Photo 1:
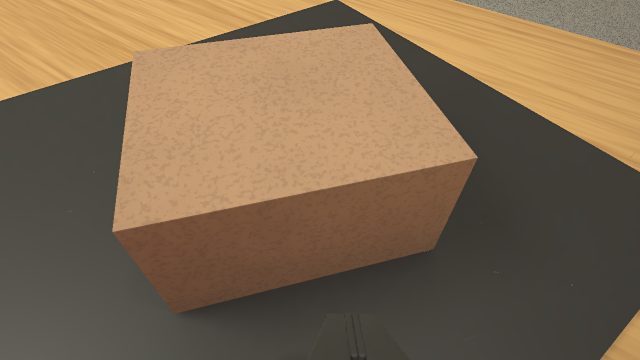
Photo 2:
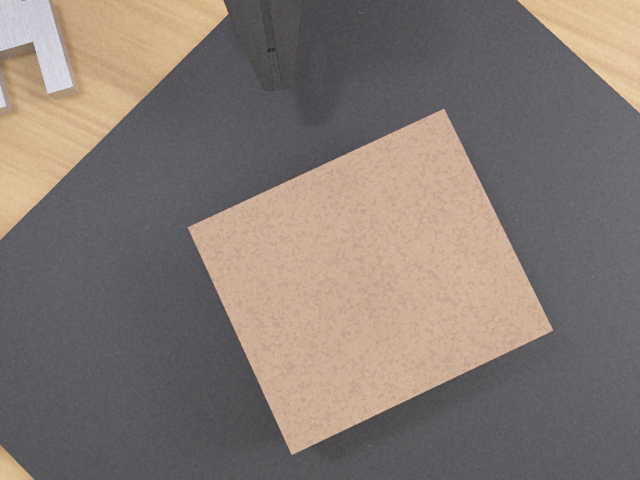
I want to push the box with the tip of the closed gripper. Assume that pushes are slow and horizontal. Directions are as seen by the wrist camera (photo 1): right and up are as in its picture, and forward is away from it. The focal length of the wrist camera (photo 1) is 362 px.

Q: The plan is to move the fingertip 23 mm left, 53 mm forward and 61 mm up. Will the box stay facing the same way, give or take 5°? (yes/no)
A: yes

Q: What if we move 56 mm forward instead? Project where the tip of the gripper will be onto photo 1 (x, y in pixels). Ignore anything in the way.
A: [340, 271]

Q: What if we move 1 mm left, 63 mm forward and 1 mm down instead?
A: [336, 269]
